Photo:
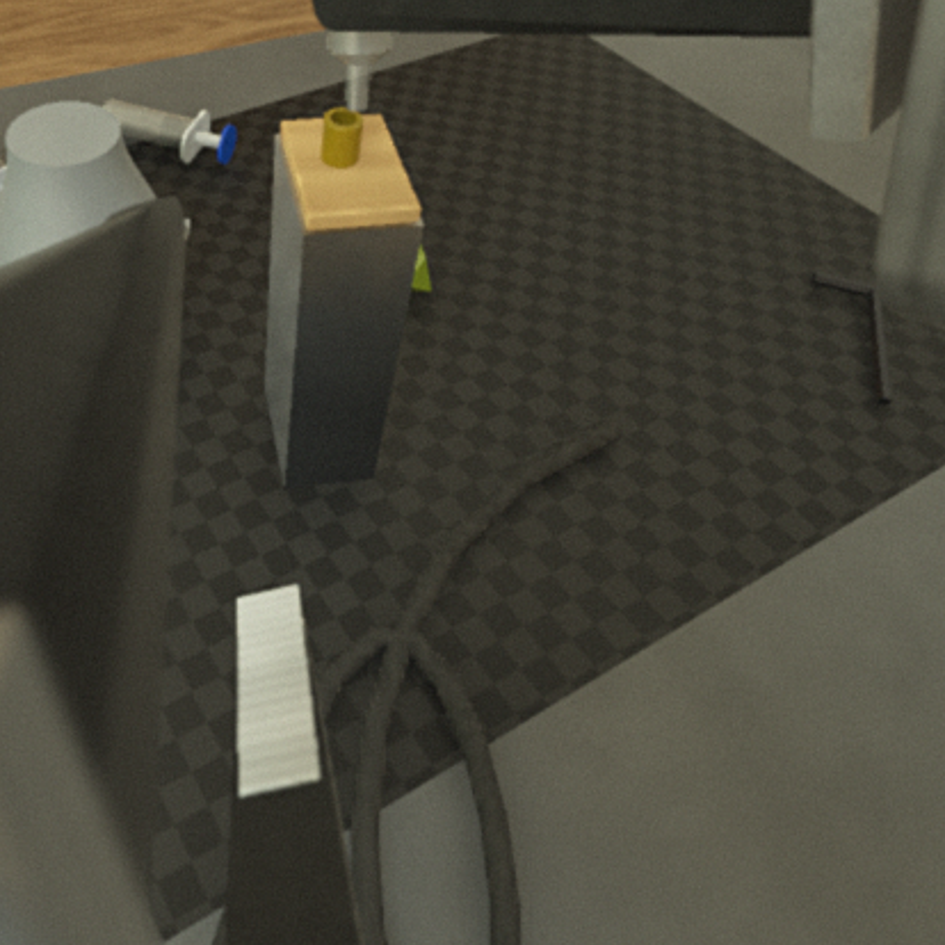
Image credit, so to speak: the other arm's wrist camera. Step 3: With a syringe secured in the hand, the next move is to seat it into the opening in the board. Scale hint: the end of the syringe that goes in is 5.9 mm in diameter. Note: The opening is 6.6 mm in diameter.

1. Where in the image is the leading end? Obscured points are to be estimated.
[356, 108]
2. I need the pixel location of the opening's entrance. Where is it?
[343, 117]
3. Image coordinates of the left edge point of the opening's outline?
[329, 116]
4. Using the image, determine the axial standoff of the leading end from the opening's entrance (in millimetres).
3.8 mm
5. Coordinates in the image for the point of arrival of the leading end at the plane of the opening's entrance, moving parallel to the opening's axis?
[355, 122]
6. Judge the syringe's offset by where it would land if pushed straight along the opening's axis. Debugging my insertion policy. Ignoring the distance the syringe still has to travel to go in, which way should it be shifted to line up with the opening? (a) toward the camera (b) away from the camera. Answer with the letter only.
b
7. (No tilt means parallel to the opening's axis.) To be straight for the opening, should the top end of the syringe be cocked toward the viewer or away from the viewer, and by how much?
Toward the viewer, 20°
